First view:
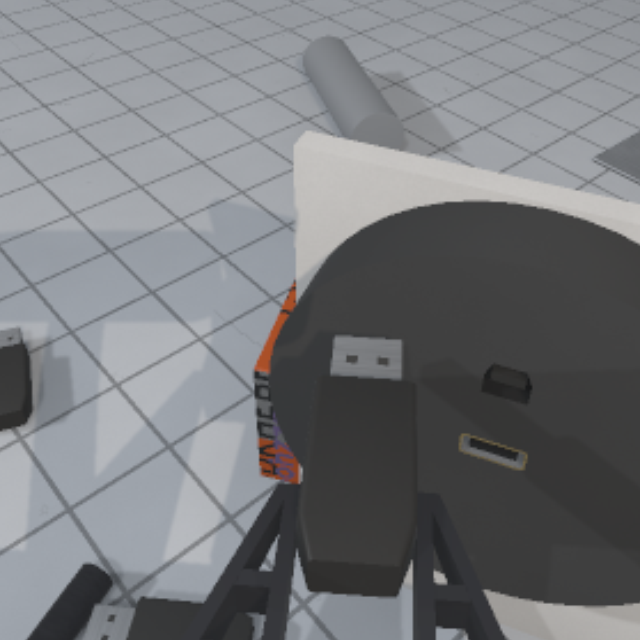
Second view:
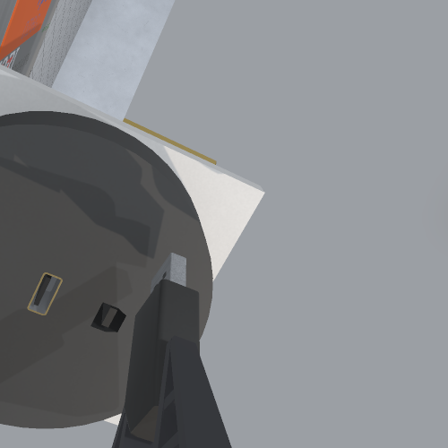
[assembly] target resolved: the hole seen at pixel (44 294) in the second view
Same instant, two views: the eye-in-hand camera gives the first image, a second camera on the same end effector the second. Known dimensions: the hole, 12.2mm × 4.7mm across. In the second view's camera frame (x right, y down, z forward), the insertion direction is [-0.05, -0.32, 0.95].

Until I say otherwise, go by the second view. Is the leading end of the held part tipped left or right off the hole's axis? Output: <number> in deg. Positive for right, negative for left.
4

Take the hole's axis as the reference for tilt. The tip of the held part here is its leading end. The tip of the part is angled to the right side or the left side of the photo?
It is angled to the right side.

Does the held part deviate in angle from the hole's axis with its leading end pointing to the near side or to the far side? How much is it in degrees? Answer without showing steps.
Near side, 17°

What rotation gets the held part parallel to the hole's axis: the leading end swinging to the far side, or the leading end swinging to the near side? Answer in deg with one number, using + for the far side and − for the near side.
17

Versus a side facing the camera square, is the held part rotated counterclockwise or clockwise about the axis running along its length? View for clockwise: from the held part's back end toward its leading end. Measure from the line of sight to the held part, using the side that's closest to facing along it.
Clockwise

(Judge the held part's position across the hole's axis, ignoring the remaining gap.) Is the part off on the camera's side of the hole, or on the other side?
the camera's side

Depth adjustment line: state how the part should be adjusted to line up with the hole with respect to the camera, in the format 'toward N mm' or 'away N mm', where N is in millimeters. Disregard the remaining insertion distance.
away 14.4 mm

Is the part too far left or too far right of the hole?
right

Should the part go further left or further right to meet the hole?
left
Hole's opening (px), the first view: (492, 451)
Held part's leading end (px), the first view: (368, 346)
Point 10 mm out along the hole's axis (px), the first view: (480, 493)
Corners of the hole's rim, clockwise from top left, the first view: (463, 434), (525, 454), (521, 469), (460, 449)
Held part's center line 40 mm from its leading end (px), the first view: (354, 556)
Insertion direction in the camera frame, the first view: [0.35, -0.55, 0.76]
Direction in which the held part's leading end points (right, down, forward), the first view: [0.05, -0.57, 0.82]
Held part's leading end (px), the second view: (168, 269)
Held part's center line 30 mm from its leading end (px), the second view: (162, 367)
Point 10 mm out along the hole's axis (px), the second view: (38, 314)
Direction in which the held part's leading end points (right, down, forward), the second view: [0.05, -0.57, 0.82]
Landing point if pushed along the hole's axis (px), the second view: (167, 257)
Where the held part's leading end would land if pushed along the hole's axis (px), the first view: (380, 321)

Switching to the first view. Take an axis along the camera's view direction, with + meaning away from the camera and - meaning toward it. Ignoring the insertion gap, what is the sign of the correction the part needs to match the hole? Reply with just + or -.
+

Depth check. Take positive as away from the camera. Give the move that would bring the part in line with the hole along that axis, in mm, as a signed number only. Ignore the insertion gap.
+22.3
